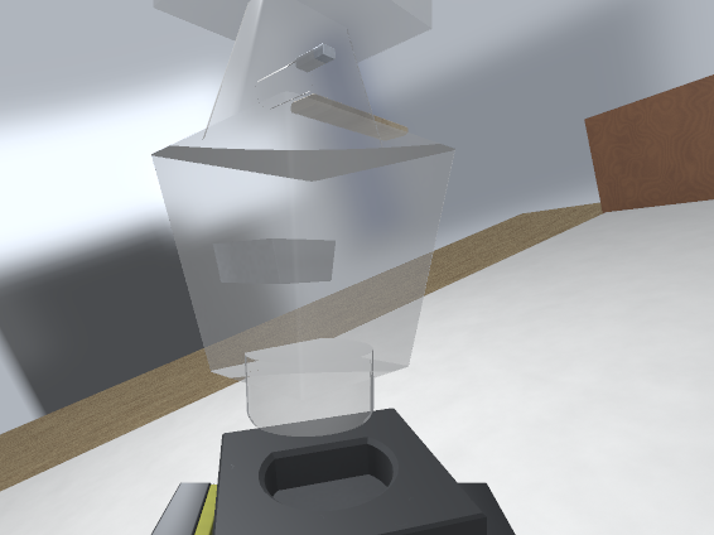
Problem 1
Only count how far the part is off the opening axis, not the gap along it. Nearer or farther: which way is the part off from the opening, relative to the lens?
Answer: Nearer

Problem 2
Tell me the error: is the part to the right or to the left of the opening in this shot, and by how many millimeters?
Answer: To the left, 2.1 millimeters

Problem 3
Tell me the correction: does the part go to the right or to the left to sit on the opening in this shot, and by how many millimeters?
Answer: To the right, 2.1 millimeters

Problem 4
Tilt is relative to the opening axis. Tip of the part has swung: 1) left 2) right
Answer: 1

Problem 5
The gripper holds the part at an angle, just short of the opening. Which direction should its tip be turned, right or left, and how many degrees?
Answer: Right, 2 degrees

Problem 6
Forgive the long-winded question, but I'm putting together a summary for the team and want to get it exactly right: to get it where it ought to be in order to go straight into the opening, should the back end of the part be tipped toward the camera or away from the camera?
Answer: Toward

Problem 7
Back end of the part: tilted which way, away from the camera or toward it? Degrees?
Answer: Away from the camera, 5°

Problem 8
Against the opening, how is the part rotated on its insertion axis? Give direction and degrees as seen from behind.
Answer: Anticlockwise 33°
